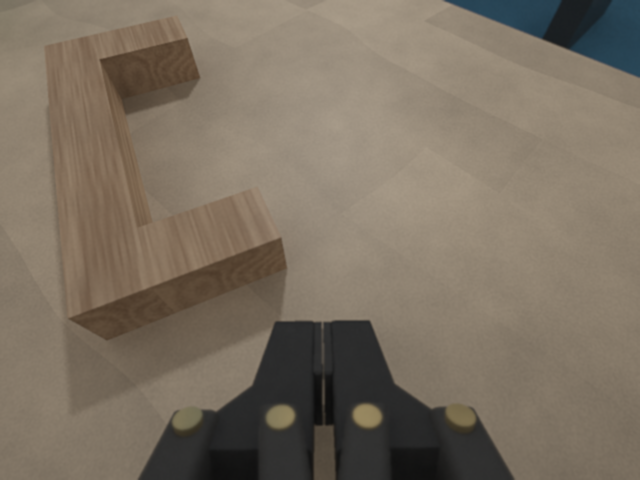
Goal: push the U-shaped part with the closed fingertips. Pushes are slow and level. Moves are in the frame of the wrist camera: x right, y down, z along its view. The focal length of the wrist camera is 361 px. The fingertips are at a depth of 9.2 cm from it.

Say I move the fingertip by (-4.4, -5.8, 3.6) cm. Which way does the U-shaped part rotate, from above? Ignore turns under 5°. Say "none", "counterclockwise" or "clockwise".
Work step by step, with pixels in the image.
The push goes from (322, 345) to (197, 152).
In the image, it goes mostly up.
The center of mass is at (127, 149). Projected to the push's height, it's at (120, 138).
The push's line passes right of the center of mass.
Pushing up, right of the center of mass, turns it counterclockwise.
Answer: counterclockwise

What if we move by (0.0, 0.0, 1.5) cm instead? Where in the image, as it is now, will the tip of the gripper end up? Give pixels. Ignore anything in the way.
(322, 330)
